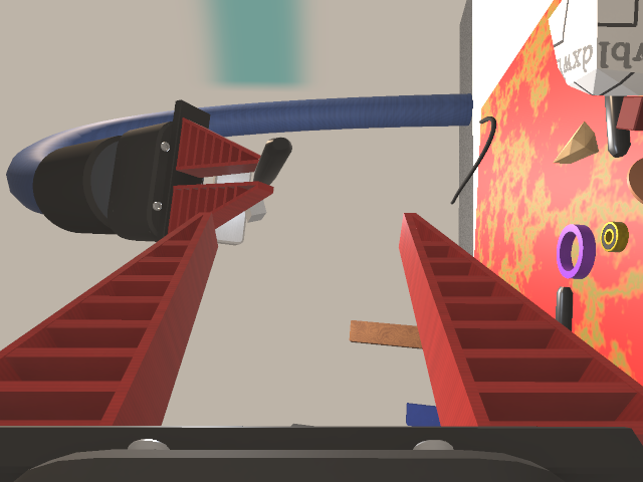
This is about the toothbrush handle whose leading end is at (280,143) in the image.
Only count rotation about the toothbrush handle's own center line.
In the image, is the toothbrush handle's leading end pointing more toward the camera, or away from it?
toward
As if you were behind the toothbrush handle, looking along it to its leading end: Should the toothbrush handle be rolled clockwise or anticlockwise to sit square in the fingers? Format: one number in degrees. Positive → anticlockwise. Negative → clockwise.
20
